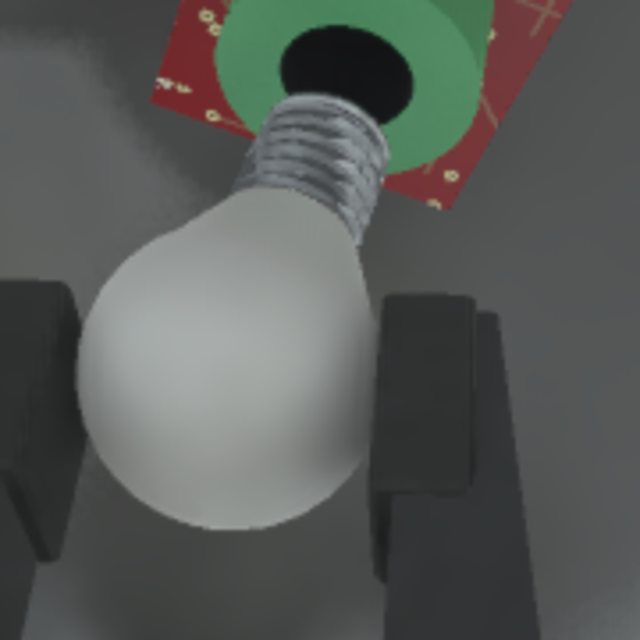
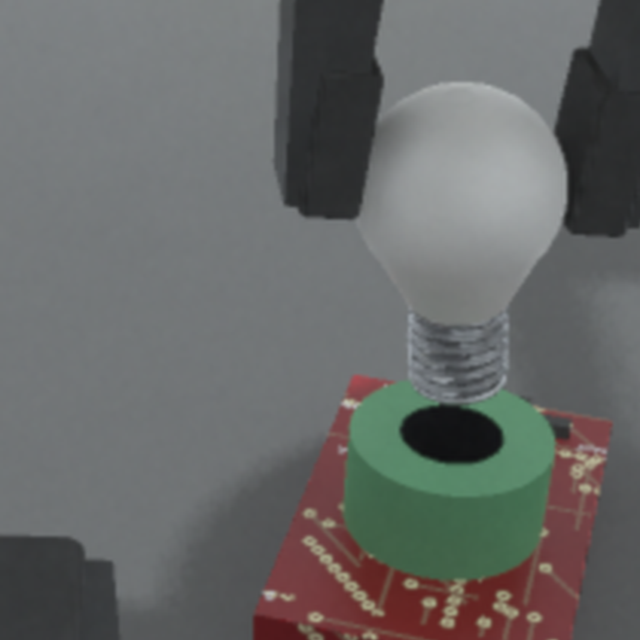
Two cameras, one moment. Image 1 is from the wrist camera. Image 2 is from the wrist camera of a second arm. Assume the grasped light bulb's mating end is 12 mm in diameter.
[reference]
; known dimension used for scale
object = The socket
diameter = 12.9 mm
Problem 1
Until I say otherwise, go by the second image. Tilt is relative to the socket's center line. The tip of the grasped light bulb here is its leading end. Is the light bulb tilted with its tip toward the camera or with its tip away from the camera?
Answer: It's tilted 3° with its tip away from the camera.
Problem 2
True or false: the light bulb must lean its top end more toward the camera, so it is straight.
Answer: False
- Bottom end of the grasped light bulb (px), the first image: (328, 138)
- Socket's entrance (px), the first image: (346, 78)
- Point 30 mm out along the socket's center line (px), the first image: (278, 328)
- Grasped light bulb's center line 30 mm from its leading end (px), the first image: (215, 413)
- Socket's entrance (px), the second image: (451, 434)
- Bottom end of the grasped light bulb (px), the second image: (457, 378)
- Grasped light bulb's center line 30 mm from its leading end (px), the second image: (458, 161)
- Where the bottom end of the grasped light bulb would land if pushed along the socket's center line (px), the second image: (450, 433)
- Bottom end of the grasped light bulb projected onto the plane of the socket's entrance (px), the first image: (345, 78)
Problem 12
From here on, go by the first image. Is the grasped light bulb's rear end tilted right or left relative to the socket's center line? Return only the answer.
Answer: Left
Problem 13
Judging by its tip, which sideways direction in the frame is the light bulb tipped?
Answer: Right
